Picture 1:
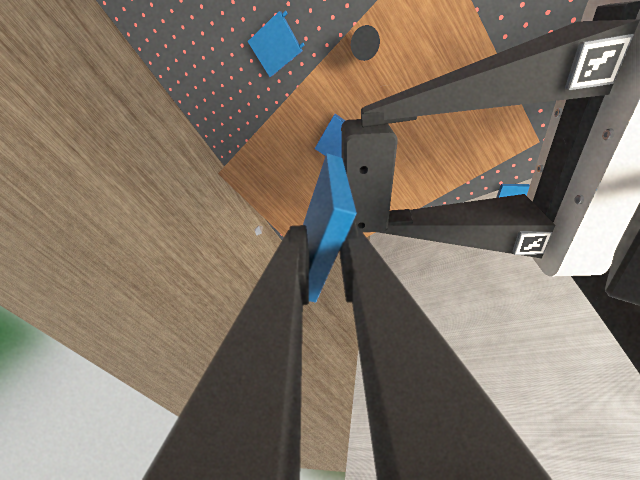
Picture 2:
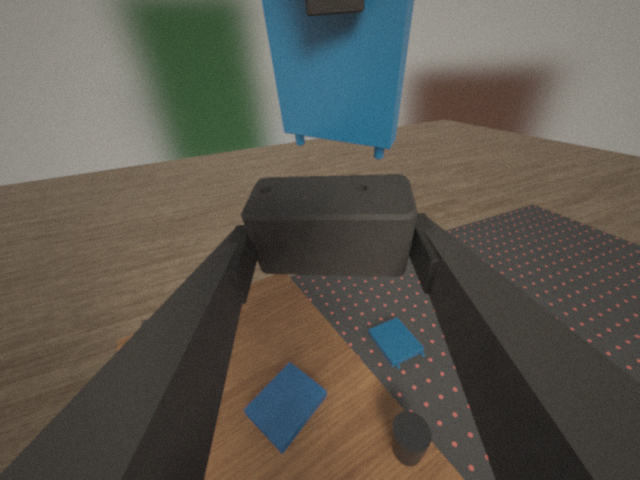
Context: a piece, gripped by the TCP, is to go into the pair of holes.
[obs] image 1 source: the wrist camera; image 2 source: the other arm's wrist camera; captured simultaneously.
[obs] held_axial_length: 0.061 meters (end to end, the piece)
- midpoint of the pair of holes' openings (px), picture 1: (362, 199)
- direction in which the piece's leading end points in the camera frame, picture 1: [-0.03, -0.59, 0.81]
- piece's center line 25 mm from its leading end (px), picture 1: (320, 213)
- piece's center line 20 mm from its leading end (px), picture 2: (336, 102)
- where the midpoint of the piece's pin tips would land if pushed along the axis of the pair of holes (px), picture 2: (337, 157)
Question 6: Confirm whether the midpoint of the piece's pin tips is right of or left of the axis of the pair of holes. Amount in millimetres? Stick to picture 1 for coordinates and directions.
24.1 mm left
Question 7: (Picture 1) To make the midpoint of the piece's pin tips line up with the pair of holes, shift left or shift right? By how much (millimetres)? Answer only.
24.1 mm right
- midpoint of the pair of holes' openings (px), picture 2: (312, 188)
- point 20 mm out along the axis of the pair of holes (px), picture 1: (366, 218)
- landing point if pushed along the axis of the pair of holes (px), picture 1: (319, 188)
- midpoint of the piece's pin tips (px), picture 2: (337, 150)
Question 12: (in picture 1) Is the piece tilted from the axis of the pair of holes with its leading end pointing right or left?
left
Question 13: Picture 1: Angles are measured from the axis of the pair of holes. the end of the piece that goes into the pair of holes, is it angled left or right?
left
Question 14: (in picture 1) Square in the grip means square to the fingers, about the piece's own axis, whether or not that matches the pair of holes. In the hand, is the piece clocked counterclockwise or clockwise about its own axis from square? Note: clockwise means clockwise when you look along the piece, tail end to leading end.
clockwise
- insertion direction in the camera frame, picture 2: [0.09, 0.72, 0.69]
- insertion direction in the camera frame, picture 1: [0.01, -0.61, 0.79]
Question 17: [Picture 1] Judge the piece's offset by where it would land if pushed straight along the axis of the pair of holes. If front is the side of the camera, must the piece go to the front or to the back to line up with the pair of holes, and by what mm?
To the back, 10.7 mm.
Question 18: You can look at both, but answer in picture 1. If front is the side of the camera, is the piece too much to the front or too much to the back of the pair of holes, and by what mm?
Too much to the front, 10.7 mm.
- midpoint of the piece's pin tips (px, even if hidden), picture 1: (319, 190)
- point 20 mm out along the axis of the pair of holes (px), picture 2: (305, 138)
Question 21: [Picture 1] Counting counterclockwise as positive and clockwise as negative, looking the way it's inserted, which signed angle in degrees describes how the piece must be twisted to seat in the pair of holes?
21°
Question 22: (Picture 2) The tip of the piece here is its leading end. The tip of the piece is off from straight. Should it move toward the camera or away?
toward
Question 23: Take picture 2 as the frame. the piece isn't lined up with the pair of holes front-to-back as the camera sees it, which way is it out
back, away from the camera
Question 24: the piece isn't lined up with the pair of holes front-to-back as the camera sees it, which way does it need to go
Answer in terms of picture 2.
forward, toward the camera
